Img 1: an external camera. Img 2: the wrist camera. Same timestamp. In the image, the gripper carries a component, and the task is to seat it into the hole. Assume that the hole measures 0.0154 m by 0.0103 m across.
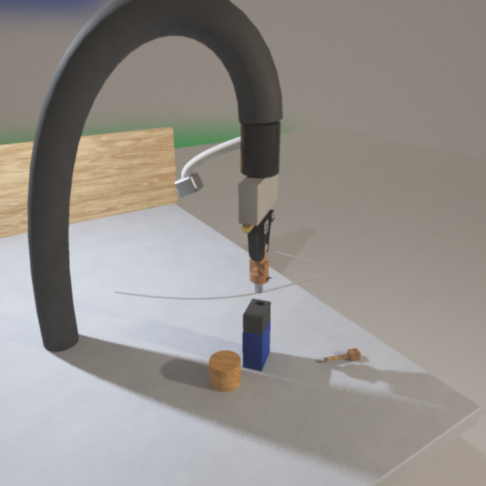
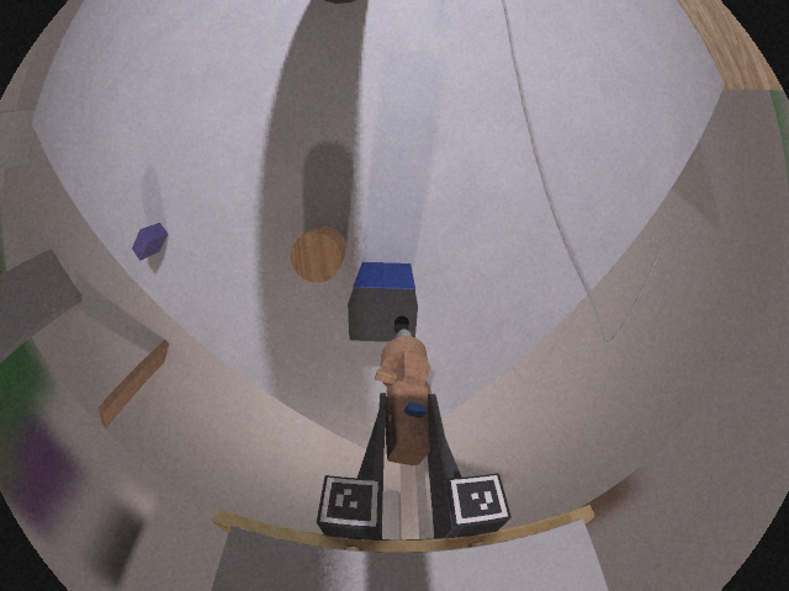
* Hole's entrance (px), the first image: (260, 303)
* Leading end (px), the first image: (258, 291)
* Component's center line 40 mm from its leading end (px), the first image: (259, 268)
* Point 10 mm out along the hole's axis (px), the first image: (260, 297)
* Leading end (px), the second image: (402, 338)
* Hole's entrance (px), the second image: (401, 325)
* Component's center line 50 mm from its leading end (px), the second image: (405, 393)
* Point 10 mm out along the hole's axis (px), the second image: (401, 333)
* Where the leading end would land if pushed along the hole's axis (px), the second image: (401, 322)
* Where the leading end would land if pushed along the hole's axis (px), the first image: (258, 303)
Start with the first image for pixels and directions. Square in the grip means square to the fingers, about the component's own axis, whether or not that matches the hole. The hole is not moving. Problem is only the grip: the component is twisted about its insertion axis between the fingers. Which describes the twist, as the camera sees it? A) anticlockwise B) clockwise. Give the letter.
B
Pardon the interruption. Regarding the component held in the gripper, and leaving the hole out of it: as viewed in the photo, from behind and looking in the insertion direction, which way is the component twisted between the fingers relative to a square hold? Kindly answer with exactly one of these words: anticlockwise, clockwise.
clockwise
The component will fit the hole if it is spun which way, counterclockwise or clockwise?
counterclockwise
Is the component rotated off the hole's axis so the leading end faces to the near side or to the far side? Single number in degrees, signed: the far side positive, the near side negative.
0
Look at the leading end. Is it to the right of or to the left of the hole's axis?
Left
